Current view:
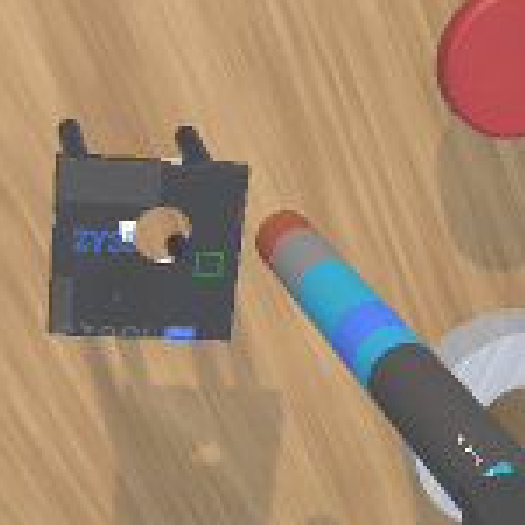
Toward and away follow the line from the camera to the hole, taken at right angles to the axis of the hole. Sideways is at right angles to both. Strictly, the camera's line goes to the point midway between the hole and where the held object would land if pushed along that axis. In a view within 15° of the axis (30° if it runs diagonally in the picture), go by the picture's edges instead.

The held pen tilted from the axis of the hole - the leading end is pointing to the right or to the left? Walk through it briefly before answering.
Leading end at (282, 237)
50 mm back along its center line: (367, 335)
If it were straight, that would be at (347, 339)
The difference has a component of 19.5 px to the right
At about 6.7 px/mm, that's 19.5 / 6.7 = 2.9 mm
Its back end leans asin(2.9 / 50) = 3° that way, so its leading end points to the left
Final answer: Left
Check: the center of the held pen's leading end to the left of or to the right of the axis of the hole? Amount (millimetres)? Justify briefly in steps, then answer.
Leading end at (282, 237), hole at (162, 236)
Gap along the axis ≈ 13.8 mm
Pushed straight in, it lands at (268, 214)
Its miss has a component of 103.9 px to the right
Scale that way ≈ 5.29 px/mm
Offset = 103.9 / 5.29 = 19.6 mm
Final answer: 19.6 mm right
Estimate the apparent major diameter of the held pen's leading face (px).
48
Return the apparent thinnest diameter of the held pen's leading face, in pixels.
43
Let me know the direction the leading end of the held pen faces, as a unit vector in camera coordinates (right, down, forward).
[-0.17, -0.48, 0.86]
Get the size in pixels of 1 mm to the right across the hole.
5.3
